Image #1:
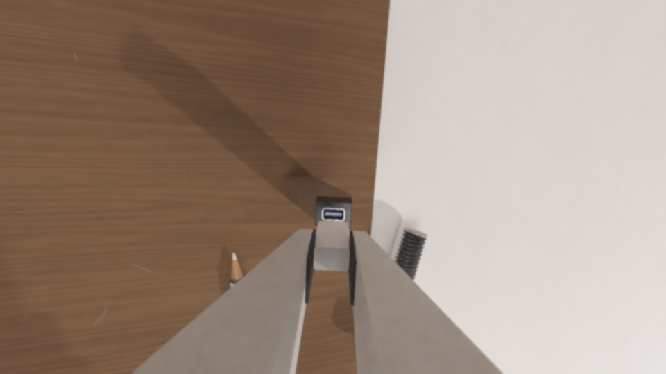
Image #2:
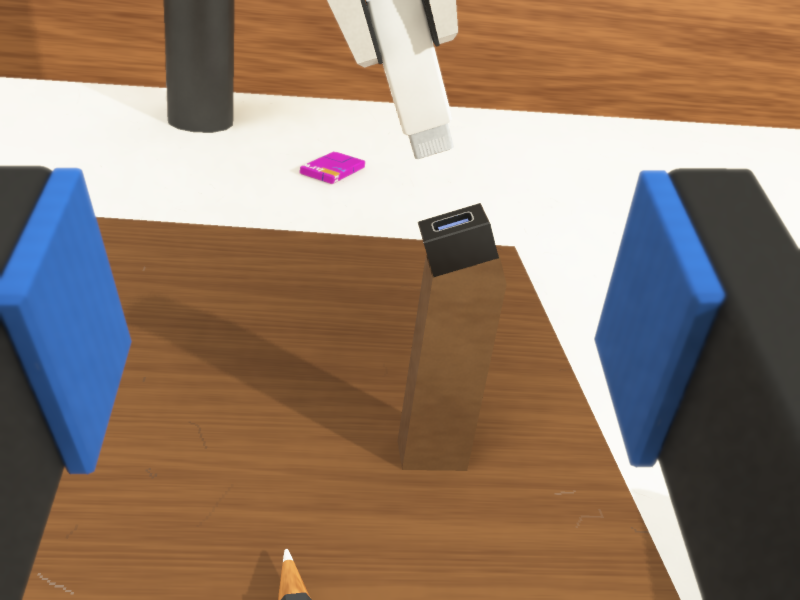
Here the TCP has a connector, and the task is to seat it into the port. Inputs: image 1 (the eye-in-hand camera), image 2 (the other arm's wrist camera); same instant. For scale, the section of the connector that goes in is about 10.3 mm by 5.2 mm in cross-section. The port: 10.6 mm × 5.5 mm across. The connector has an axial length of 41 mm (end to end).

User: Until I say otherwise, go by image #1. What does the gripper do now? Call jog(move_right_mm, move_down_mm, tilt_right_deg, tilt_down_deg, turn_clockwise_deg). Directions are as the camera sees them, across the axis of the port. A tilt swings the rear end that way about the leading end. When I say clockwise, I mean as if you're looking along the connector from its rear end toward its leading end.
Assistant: jog(0.0, 0.0, 0, 0, 0)
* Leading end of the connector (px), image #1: (333, 225)
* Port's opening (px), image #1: (333, 214)
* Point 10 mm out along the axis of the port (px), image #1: (333, 219)
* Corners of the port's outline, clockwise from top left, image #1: (323, 208), (344, 209), (343, 220), (322, 219)
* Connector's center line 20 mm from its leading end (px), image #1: (332, 240)
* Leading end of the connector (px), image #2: (433, 151)
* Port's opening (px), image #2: (452, 221)
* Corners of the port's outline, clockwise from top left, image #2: (432, 222), (469, 211), (473, 220), (435, 231)
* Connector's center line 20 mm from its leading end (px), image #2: (413, 76)
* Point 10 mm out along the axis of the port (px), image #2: (443, 188)
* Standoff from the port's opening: 0.021 m
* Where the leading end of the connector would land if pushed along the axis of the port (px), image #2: (452, 221)
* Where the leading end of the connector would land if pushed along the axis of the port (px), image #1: (333, 214)

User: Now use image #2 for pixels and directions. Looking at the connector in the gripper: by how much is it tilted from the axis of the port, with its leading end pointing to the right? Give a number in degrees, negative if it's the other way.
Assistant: 0
